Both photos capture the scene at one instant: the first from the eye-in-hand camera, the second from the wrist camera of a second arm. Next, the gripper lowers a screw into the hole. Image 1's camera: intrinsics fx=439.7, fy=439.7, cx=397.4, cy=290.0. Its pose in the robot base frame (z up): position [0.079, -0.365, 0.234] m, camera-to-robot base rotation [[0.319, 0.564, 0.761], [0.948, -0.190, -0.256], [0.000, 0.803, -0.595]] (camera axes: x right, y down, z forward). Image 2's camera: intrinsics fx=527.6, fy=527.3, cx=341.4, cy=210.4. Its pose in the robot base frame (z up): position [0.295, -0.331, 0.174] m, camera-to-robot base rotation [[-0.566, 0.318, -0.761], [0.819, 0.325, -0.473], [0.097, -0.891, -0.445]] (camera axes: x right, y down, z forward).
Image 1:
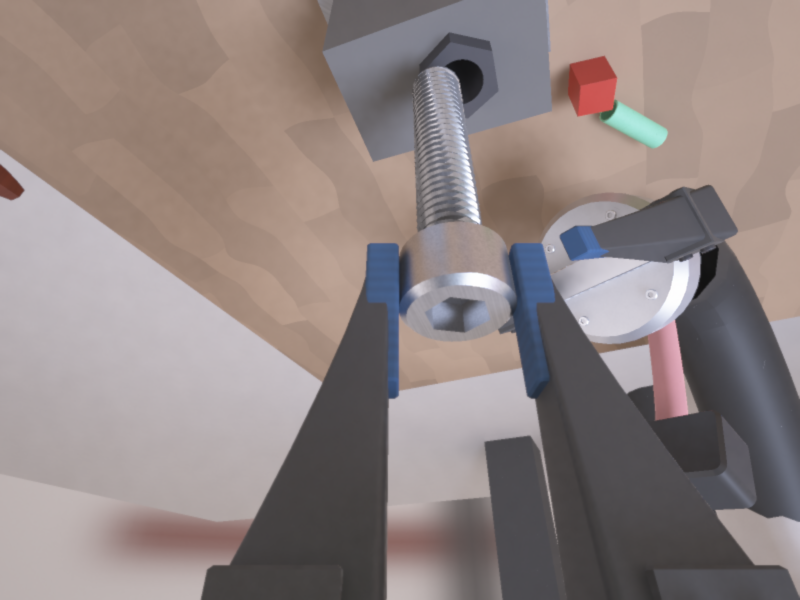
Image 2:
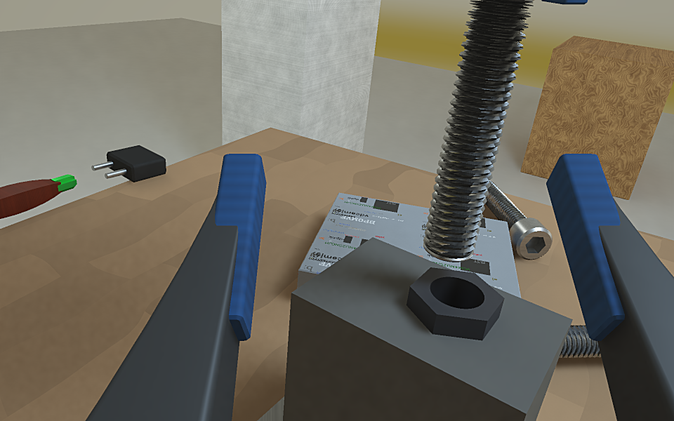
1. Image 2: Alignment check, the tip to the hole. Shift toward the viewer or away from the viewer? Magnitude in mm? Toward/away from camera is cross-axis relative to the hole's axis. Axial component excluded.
7.7 mm toward

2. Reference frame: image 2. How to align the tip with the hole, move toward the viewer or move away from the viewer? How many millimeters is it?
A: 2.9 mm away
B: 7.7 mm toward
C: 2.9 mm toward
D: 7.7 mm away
B

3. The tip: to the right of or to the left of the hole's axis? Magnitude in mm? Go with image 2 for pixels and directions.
5.5 mm left

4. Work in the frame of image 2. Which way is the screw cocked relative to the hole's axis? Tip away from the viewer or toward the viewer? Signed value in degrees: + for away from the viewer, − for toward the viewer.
0

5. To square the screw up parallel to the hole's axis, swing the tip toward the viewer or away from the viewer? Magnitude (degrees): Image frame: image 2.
0 degrees
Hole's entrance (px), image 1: x=459, y=83
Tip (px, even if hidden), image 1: x=435, y=89
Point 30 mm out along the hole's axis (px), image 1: x=468, y=134
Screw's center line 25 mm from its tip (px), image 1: x=440, y=133
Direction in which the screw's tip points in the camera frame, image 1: [0.00, -0.80, 0.60]
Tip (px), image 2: x=447, y=249
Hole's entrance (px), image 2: x=457, y=292
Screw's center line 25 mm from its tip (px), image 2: x=463, y=175
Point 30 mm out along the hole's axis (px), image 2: x=478, y=203
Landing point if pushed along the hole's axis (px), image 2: x=442, y=274
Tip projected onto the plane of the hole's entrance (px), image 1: x=434, y=74
